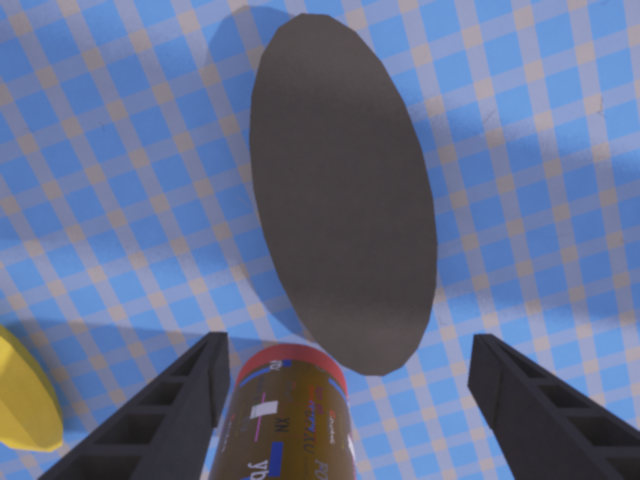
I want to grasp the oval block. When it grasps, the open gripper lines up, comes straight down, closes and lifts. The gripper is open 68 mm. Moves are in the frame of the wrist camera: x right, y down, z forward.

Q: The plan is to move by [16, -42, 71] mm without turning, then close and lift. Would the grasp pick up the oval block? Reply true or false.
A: false

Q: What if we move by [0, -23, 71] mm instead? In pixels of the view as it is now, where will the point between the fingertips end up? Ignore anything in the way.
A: [339, 264]

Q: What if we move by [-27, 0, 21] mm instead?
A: [264, 342]

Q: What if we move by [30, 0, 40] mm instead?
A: [423, 330]

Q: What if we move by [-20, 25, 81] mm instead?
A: [295, 366]
